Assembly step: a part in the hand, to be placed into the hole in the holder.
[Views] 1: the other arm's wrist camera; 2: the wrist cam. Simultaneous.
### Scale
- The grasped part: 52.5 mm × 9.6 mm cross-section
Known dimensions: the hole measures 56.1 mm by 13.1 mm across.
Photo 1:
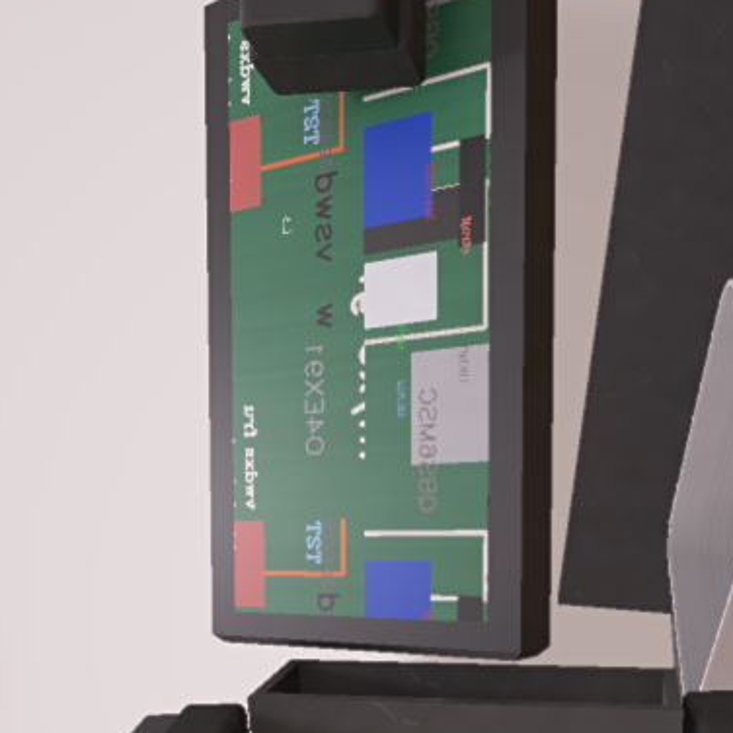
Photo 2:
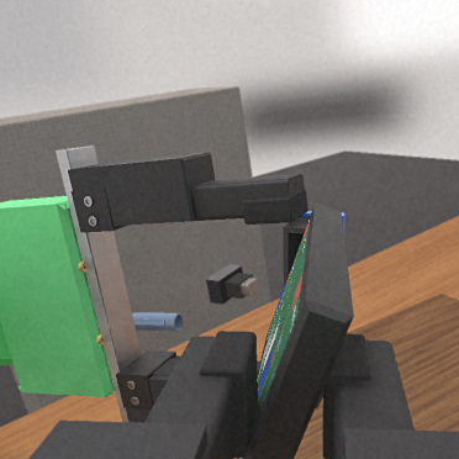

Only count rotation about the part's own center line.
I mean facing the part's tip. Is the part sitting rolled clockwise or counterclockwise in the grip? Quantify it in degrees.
Counterclockwise, 19 deg
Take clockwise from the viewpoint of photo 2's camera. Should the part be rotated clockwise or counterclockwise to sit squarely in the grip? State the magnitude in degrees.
Counterclockwise, 19 deg
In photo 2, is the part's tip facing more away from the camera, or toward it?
Away
